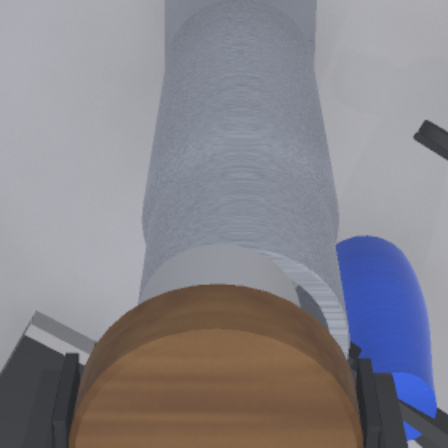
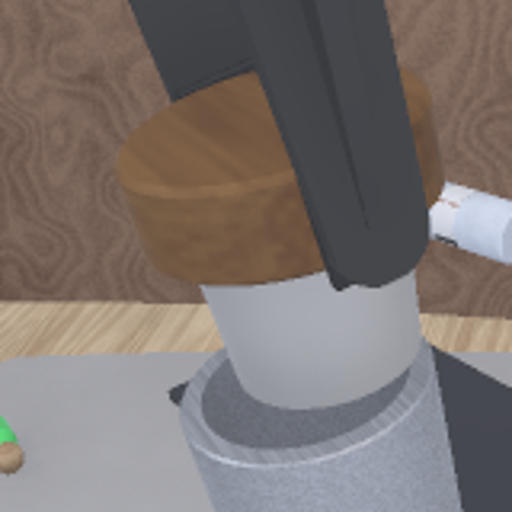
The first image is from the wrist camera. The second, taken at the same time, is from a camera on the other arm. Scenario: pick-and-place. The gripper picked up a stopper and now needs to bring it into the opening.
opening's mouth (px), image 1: x=241, y=345
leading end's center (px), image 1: x=219, y=316
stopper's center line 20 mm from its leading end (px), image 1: x=218, y=387
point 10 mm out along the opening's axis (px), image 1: x=241, y=380
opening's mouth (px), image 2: x=304, y=379
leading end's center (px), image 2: x=328, y=350
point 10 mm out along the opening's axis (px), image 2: x=287, y=320
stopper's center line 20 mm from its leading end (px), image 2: x=297, y=230
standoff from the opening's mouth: 0 mm
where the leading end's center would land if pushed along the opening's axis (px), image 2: x=328, y=351
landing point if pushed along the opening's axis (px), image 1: x=219, y=315
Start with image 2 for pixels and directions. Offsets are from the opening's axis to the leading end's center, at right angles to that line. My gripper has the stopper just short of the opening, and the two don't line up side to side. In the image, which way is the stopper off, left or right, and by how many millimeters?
Right, 4 mm
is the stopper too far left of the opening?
no
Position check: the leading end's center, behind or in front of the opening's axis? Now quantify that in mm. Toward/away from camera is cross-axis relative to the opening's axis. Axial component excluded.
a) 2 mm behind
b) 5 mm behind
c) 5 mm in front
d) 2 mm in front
b
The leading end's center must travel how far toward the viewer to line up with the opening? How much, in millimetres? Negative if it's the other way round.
+5
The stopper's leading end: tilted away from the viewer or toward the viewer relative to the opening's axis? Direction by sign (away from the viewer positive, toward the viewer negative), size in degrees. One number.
0
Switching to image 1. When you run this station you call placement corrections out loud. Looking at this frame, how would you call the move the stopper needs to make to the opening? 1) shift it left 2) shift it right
2
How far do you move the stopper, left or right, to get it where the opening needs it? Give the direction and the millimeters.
4 mm right
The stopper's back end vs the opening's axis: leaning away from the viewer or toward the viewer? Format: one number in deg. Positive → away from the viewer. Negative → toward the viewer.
0
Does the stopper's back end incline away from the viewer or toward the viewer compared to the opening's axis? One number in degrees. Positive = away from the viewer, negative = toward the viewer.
0
